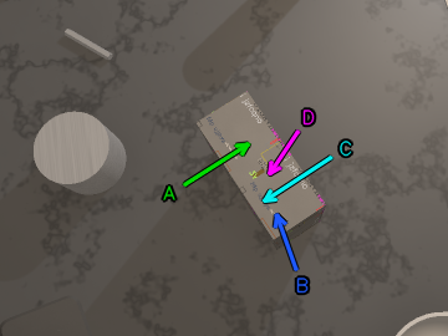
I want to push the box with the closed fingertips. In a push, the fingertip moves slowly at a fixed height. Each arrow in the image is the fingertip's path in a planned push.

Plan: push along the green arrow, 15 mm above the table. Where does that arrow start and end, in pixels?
From (185, 184) to (247, 144)

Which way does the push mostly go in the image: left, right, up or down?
right

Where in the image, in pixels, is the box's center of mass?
(263, 176)

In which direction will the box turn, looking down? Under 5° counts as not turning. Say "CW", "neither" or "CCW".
CW
